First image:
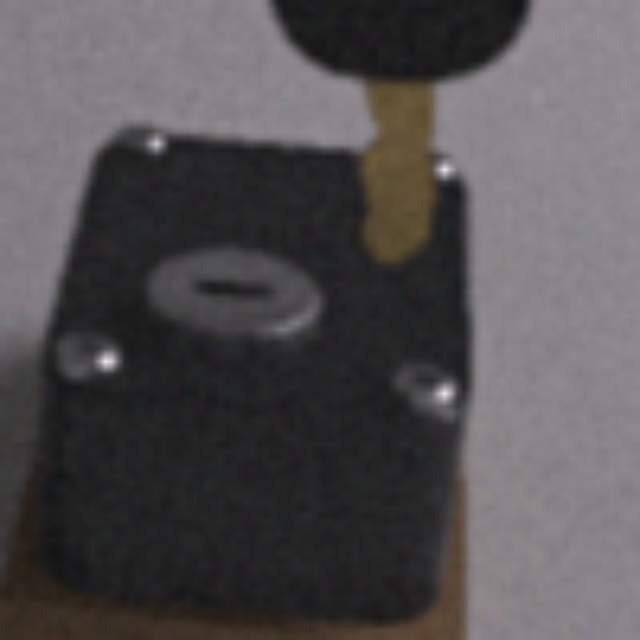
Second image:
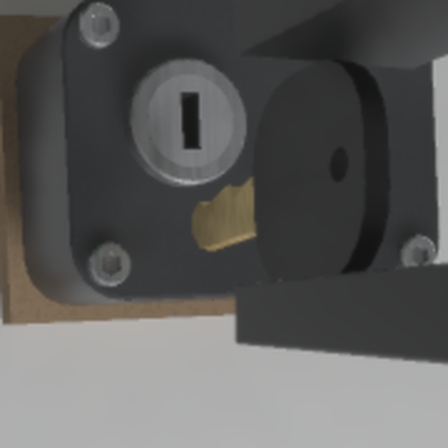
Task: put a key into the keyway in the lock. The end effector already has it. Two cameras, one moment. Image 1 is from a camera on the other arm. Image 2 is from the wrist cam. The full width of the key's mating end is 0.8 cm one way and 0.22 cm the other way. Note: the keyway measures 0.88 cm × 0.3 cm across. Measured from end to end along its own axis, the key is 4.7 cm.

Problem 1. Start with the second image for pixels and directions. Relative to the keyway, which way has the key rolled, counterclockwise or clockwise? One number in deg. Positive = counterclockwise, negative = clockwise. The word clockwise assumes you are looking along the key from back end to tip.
-3
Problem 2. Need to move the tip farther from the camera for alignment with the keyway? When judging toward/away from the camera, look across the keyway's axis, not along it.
yes
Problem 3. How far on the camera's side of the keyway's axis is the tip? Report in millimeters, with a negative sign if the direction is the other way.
7
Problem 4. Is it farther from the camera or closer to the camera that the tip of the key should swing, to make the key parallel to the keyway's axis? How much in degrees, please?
3 deg farther
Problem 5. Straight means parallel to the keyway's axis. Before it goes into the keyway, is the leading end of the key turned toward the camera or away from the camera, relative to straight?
toward
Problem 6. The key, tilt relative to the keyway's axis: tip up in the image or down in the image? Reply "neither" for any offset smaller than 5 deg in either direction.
neither
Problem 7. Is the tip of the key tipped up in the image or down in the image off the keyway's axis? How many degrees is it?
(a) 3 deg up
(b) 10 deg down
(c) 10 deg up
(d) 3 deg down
d
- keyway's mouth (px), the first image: [233, 289]
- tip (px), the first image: [389, 256]
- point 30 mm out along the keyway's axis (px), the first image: [255, 36]
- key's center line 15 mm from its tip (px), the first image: [394, 127]
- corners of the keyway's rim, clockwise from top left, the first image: [194, 279], [273, 286], [272, 299], [192, 292]
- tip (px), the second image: [198, 225]
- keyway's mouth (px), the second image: [190, 120]
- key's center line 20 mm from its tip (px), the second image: [262, 200]
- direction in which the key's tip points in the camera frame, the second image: [-0.35, 0.07, 0.93]
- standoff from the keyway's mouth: 7 mm
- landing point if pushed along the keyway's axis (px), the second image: [179, 229]
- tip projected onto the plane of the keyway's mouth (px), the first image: [381, 315]
